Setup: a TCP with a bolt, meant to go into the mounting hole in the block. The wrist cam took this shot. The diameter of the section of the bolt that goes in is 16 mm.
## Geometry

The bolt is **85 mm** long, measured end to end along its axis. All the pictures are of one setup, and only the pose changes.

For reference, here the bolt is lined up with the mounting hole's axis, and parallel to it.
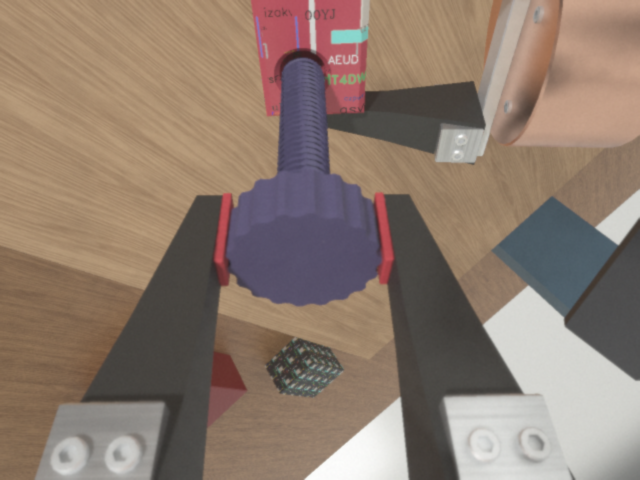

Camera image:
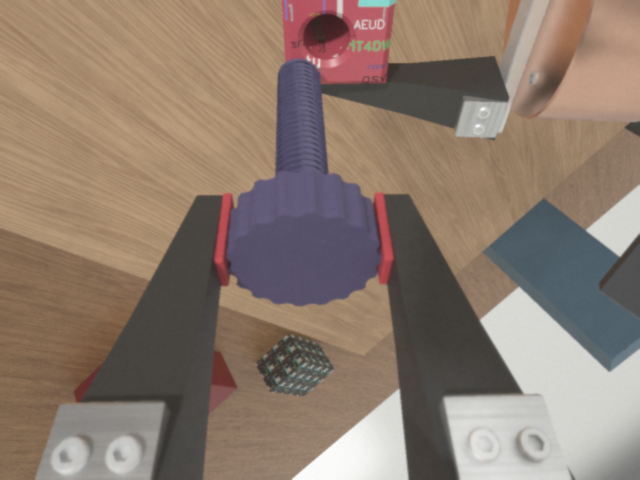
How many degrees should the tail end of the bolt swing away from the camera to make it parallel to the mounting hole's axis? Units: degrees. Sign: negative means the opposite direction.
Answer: 0
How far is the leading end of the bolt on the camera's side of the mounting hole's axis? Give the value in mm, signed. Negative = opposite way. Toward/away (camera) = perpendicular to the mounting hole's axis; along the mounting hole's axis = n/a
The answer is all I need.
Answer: -9.8
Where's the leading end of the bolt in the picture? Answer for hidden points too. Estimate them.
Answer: (298, 77)
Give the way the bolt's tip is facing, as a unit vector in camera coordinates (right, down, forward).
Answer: [-0.05, -0.77, 0.64]

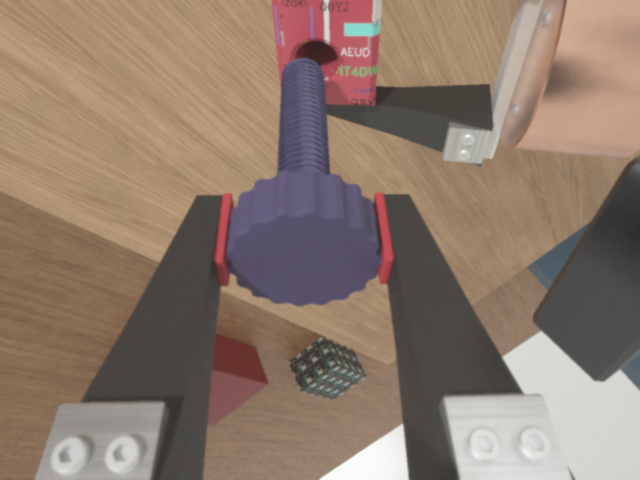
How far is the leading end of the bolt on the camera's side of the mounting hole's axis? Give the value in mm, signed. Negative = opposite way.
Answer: +1.1
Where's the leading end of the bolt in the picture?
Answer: (302, 77)
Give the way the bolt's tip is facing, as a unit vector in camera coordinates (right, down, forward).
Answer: [-0.03, -0.77, 0.64]

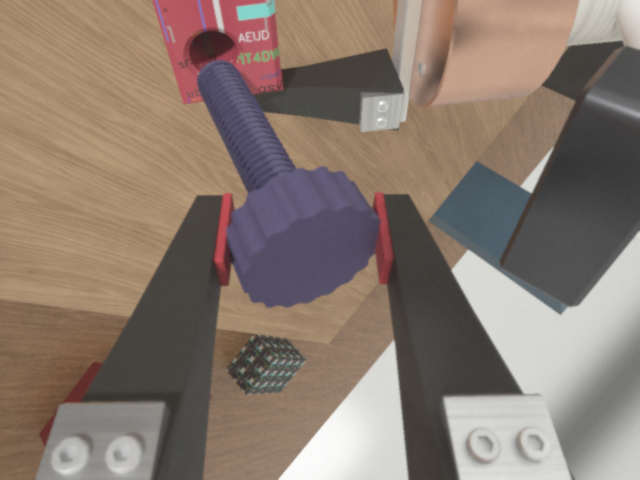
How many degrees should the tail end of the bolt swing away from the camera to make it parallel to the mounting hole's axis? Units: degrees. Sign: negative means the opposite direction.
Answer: -1
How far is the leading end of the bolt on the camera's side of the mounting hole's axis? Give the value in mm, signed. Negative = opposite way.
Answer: -4.8
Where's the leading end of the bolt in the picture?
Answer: (218, 79)
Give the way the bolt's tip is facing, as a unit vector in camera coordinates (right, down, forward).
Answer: [-0.41, -0.73, 0.55]

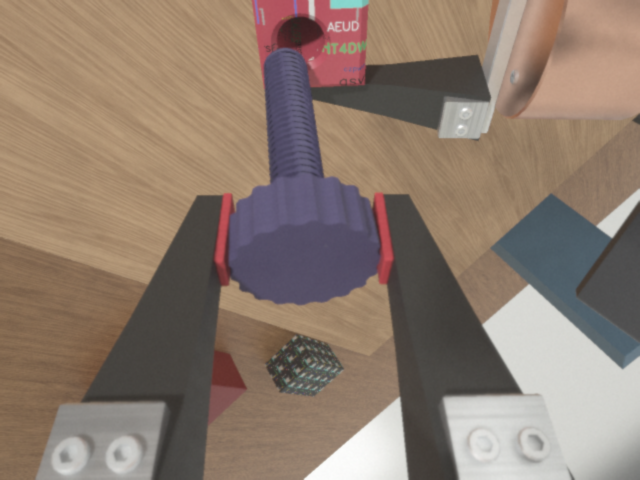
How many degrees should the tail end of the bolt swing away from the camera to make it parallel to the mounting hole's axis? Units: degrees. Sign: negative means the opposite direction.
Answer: -3
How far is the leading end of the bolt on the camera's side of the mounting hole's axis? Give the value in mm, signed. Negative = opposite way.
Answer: -6.9
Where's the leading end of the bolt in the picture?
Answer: (285, 67)
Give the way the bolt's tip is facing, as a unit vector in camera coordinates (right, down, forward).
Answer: [-0.11, -0.81, 0.58]

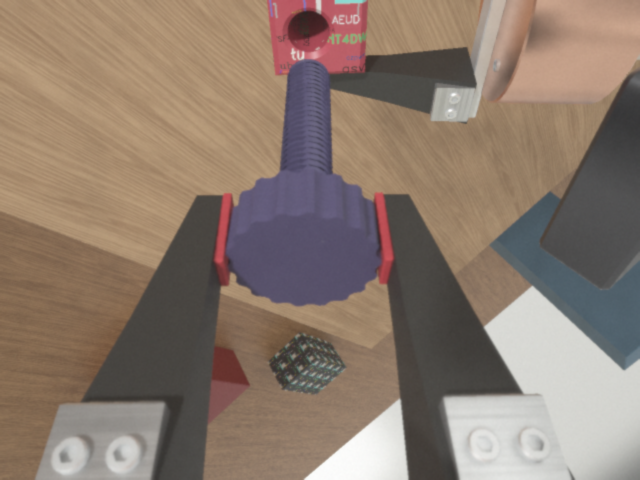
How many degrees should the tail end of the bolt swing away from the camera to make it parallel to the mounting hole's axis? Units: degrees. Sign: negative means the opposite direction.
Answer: 0
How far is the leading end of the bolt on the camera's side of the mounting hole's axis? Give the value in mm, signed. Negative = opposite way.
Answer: -2.1
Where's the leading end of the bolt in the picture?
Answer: (308, 78)
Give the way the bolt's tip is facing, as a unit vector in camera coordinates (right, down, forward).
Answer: [0.00, -0.77, 0.64]

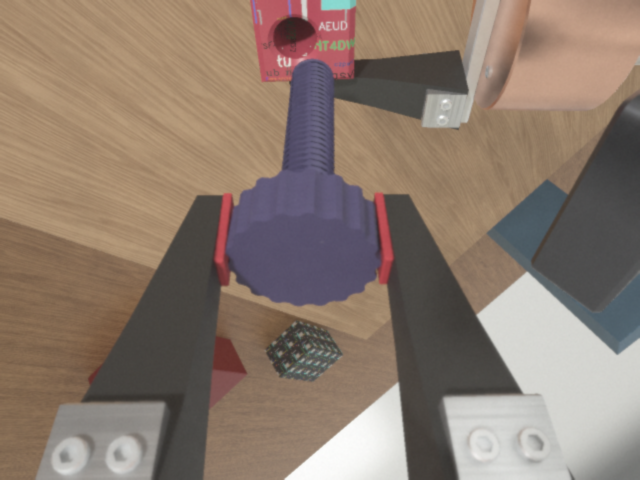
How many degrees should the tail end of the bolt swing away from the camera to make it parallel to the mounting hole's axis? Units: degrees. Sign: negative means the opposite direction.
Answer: +2
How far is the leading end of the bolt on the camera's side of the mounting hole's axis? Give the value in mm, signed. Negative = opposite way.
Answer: -2.6
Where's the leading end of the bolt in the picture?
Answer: (312, 77)
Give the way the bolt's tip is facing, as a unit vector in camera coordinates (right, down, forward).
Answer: [0.02, -0.77, 0.64]

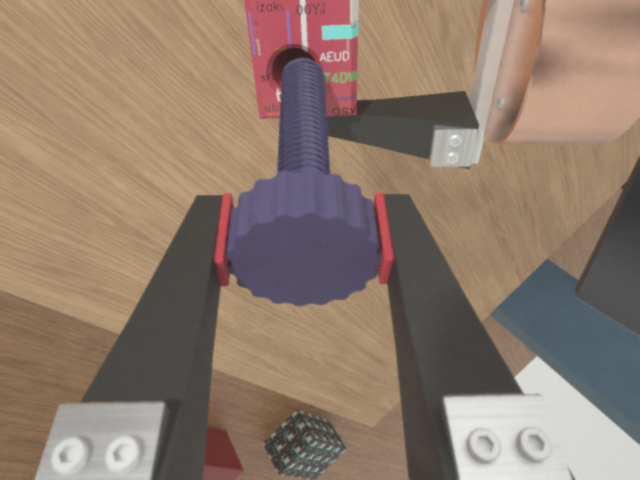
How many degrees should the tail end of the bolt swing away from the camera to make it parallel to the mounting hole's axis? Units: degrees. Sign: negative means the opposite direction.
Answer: -9
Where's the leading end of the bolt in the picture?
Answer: (302, 77)
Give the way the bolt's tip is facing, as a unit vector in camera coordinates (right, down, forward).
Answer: [-0.03, -0.77, 0.64]
